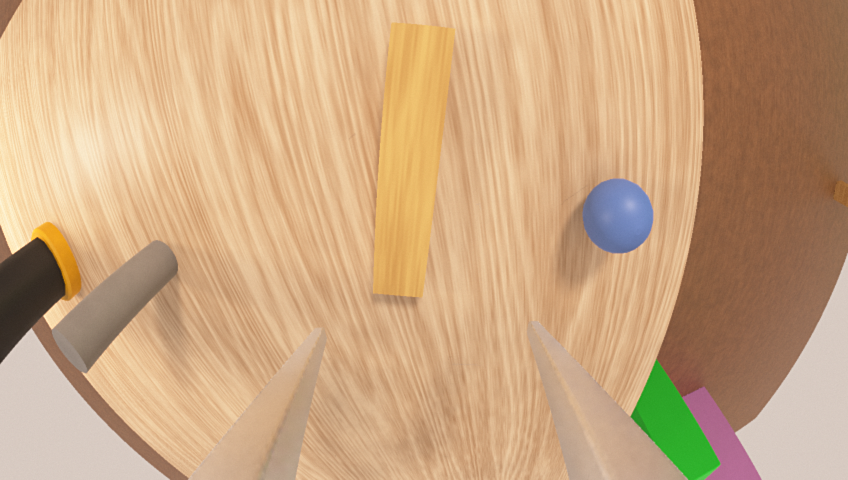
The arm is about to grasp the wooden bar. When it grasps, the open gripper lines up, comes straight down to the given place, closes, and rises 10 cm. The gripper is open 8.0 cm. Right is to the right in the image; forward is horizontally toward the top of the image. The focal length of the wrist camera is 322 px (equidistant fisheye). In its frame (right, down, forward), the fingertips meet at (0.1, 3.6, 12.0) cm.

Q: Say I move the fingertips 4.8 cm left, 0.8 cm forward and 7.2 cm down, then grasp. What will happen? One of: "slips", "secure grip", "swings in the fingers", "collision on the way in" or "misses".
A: collision on the way in

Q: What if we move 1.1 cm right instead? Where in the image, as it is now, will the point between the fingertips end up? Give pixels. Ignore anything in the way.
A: (454, 332)

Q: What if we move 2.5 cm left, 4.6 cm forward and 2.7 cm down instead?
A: (361, 194)
